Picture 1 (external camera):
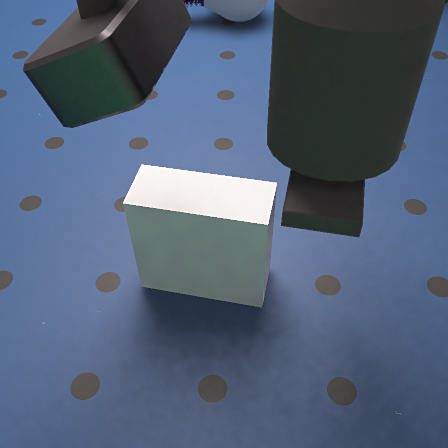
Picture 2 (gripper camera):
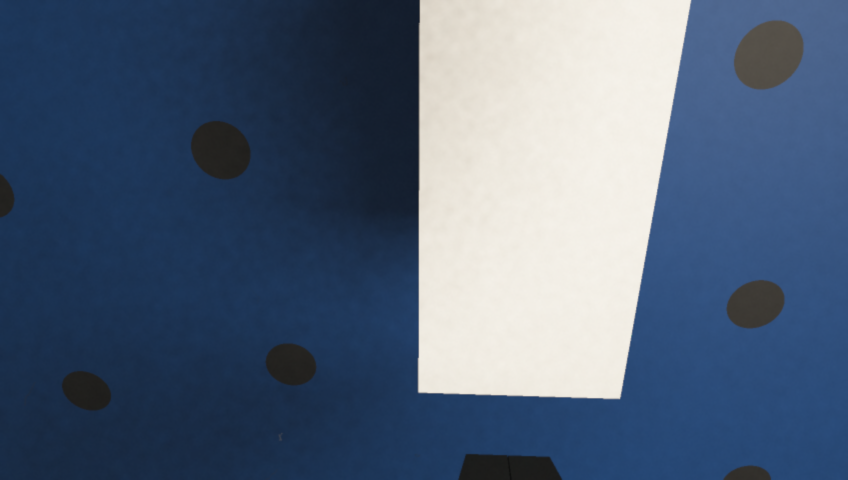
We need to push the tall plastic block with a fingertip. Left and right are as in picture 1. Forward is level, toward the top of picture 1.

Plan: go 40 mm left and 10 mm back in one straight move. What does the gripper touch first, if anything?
The tall plastic block
